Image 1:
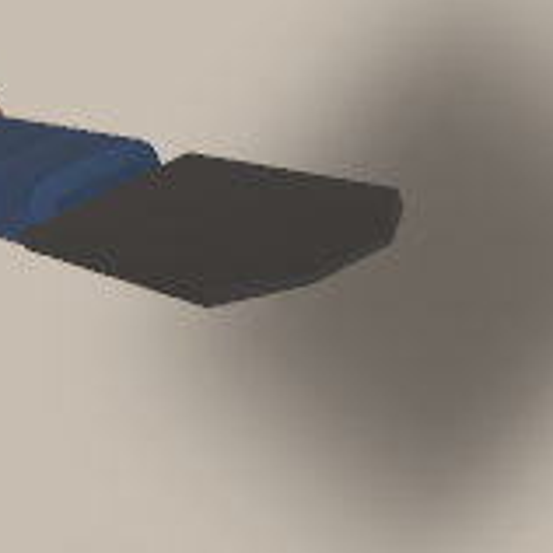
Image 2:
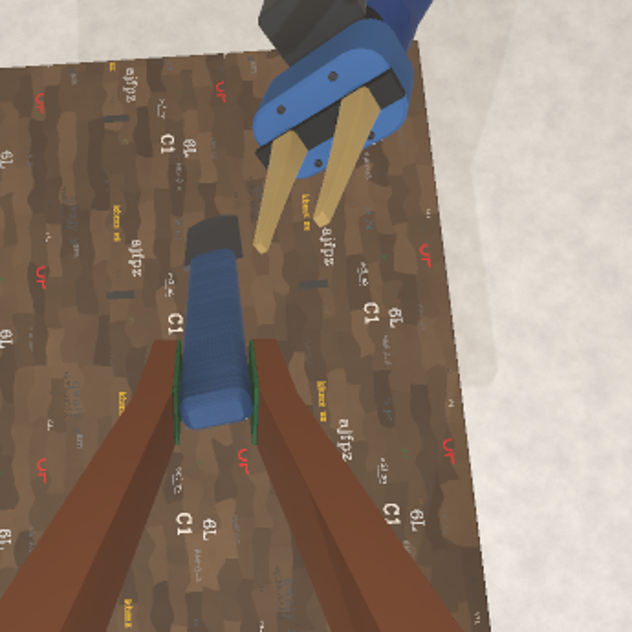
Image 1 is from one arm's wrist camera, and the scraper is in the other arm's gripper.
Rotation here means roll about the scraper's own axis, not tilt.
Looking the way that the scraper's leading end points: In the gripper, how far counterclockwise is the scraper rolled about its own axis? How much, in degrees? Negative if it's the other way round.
14
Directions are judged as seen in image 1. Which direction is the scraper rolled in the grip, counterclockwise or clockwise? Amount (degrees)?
14° clockwise
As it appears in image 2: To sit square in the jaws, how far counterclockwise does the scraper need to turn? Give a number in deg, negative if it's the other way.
-14
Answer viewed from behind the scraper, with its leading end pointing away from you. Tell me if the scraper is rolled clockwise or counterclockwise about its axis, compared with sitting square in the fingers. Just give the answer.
counterclockwise
